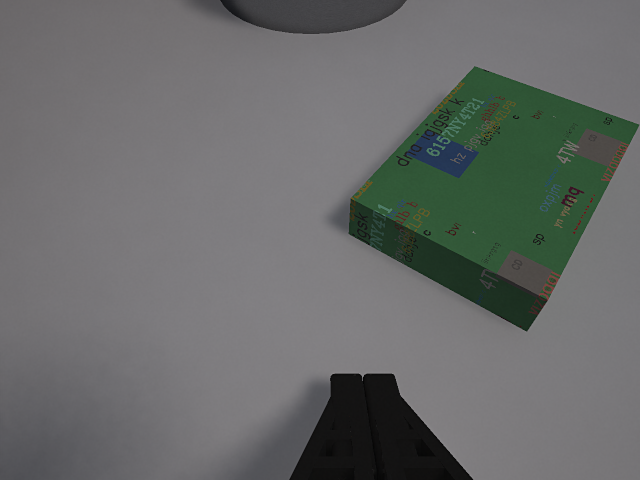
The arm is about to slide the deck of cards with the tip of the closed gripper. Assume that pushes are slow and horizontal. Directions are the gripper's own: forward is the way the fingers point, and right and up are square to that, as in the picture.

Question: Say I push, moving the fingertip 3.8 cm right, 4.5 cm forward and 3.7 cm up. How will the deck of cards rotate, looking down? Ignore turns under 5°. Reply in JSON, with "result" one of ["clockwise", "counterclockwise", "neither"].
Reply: {"result": "neither"}

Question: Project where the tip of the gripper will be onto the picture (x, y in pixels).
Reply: [462, 233]

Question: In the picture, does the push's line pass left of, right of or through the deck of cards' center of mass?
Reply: Through it

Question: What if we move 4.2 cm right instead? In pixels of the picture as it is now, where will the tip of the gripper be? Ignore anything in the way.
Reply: [514, 396]

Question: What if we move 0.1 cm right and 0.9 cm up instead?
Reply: [364, 368]
